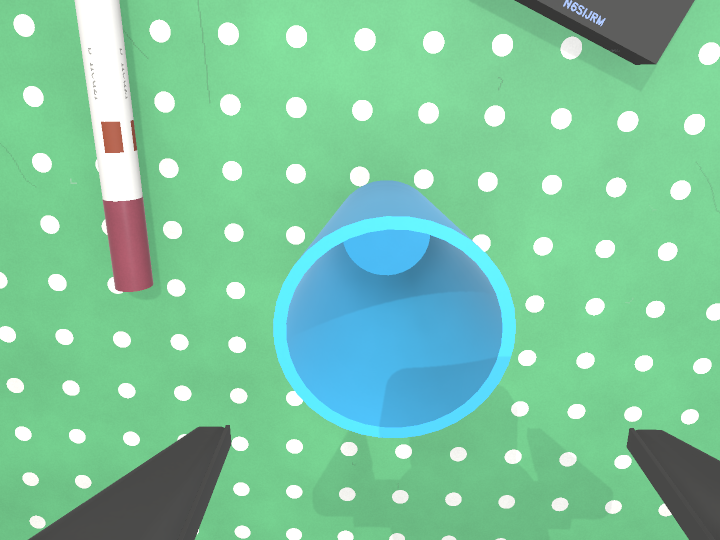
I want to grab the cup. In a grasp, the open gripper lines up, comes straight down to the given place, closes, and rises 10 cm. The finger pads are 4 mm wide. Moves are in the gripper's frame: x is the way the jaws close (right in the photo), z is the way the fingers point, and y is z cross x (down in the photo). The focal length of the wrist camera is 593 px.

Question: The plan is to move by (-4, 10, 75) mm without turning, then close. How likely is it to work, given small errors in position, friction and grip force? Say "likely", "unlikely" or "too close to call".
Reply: likely

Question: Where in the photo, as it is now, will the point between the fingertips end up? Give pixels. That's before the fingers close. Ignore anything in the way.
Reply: (392, 322)

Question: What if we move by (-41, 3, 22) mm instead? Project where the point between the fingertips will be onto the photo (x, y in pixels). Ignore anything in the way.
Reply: (235, 387)

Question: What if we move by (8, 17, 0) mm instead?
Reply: (468, 512)

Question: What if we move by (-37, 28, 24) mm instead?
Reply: (262, 477)

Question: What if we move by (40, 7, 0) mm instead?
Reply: (643, 469)

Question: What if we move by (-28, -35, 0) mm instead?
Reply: (264, 255)

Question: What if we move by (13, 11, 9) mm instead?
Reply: (486, 454)

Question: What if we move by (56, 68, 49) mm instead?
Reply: (594, 539)
